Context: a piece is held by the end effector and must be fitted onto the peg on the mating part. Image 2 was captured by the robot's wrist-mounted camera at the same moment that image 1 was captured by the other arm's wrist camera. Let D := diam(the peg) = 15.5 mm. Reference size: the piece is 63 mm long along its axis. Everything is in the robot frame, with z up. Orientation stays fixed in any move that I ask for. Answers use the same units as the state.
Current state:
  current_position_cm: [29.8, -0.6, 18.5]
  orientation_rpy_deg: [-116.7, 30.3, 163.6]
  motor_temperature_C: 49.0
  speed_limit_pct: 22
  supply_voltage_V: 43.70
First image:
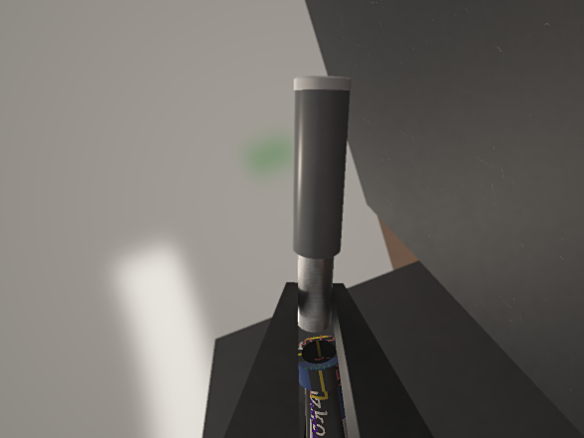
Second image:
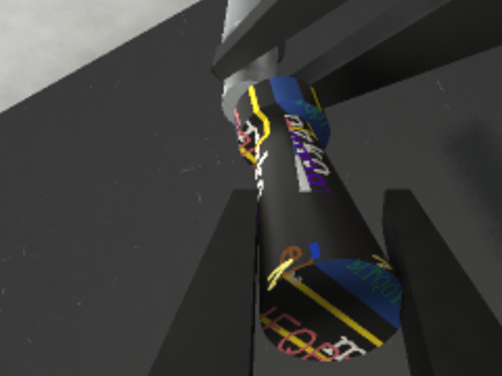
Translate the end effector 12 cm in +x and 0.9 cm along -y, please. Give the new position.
[41.8, -1.5, 18.5]
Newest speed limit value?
22%
